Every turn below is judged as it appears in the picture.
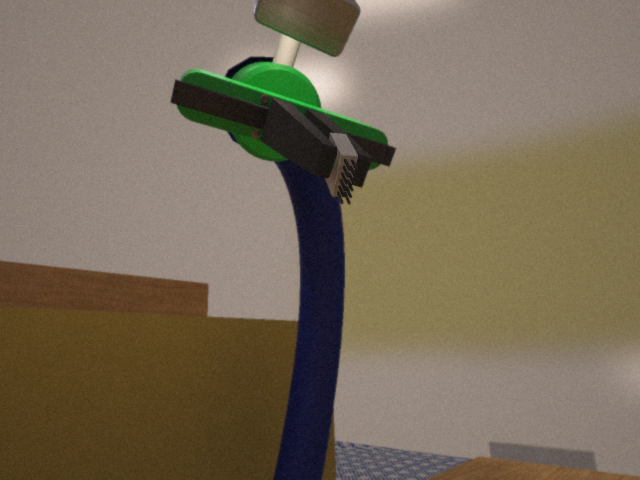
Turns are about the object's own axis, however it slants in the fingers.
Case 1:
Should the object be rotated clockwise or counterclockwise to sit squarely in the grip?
clockwise
